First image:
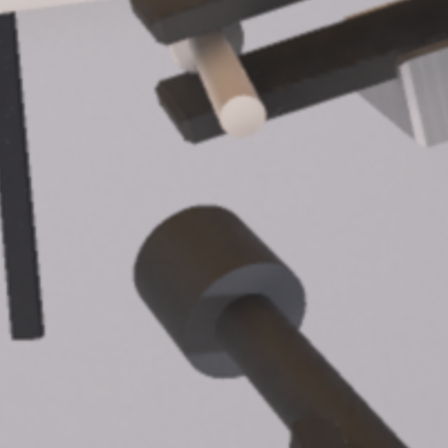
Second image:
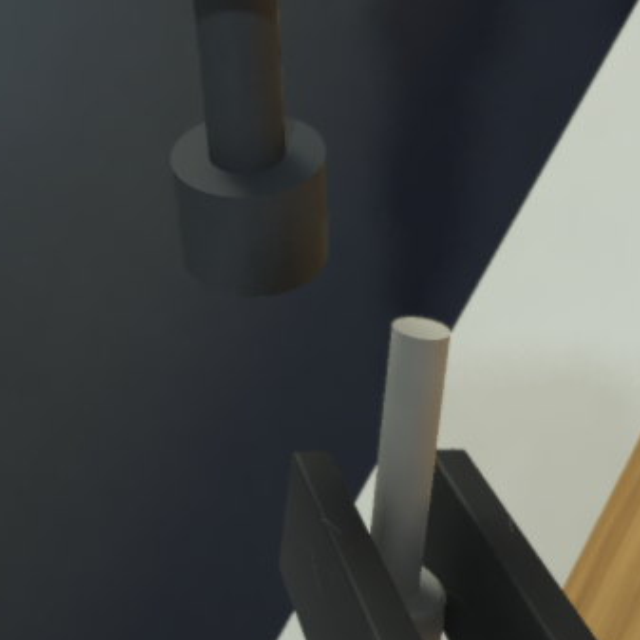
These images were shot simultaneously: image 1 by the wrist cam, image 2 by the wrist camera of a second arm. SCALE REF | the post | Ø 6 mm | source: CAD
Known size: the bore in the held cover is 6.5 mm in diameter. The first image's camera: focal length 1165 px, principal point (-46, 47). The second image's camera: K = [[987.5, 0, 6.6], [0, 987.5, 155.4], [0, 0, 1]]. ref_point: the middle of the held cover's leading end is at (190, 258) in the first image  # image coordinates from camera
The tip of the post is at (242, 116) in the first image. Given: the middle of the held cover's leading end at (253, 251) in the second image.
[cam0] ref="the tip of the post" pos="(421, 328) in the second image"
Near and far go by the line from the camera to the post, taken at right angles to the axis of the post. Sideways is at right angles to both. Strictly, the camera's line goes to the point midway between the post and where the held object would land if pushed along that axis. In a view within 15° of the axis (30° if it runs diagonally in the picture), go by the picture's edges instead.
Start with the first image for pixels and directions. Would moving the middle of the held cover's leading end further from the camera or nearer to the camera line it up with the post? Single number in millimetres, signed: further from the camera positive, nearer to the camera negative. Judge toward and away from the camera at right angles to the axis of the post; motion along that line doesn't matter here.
-15.2
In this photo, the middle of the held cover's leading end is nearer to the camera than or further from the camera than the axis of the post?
Further
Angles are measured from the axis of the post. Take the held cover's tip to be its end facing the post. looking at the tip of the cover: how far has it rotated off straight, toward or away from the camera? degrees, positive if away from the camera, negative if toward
-13°
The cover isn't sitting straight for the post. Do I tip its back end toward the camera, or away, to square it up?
Toward
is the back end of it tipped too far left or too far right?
right
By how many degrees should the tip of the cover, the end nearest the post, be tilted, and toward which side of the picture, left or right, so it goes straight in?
17° to the right
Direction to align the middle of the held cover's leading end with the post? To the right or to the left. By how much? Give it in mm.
13.0 mm right
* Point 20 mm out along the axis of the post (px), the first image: (272, 179)
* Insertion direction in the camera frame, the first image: [0.06, -0.31, 0.95]
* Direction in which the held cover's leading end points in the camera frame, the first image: [-0.30, -0.39, 0.87]
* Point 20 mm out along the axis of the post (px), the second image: (441, 155)
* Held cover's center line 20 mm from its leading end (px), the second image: (243, 112)
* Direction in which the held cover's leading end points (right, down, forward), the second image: [0.19, 0.83, 0.53]
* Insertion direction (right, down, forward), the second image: [0.00, 0.97, 0.25]
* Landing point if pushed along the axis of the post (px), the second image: (251, 288)
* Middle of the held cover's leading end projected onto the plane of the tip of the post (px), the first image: (185, 242)
